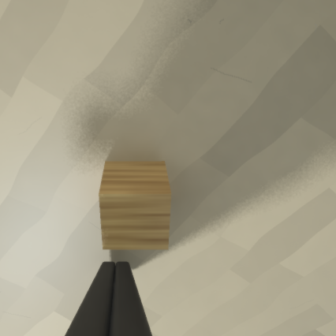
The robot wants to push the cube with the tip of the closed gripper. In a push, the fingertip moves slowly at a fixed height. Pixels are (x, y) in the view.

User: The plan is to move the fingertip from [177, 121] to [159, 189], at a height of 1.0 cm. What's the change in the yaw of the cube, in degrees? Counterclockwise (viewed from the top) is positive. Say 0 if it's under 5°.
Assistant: -28
